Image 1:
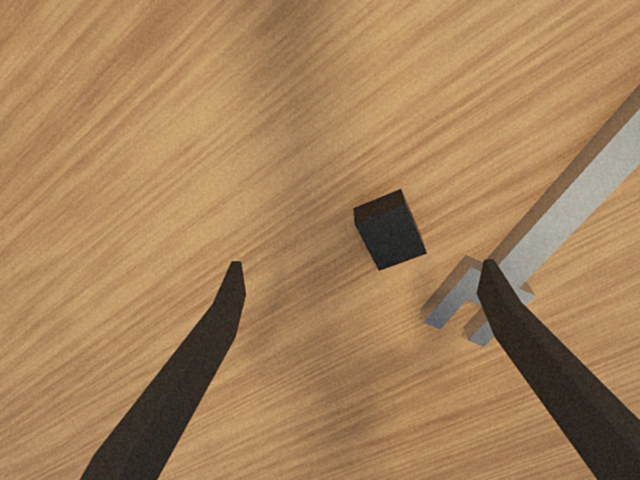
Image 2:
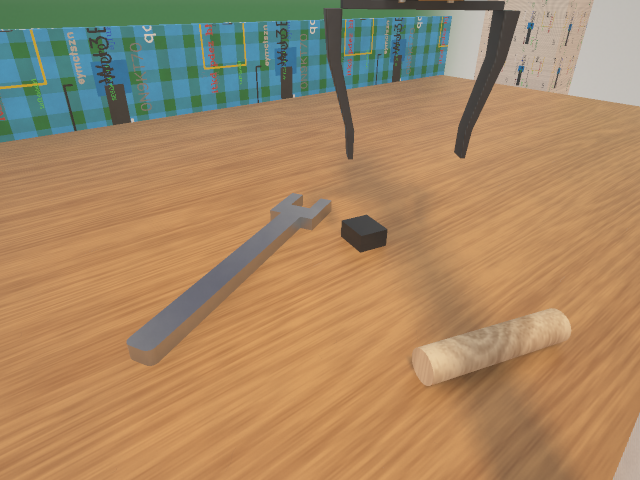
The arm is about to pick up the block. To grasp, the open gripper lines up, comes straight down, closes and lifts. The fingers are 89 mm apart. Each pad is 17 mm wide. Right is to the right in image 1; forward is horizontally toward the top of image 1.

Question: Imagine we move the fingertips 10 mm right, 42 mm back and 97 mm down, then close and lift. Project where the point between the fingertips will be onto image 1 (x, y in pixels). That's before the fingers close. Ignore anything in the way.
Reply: (364, 231)

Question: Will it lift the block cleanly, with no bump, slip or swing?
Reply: Yes

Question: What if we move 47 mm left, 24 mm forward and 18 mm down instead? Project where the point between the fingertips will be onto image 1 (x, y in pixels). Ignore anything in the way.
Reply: (240, 196)

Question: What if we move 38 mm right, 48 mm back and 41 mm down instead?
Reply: (426, 302)

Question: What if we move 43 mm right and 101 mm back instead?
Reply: (436, 437)

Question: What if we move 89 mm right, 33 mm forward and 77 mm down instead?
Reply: (542, 125)

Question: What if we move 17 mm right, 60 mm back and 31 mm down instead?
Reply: (384, 332)

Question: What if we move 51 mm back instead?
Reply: (355, 368)

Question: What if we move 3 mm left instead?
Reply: (353, 278)

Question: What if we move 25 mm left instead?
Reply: (295, 277)
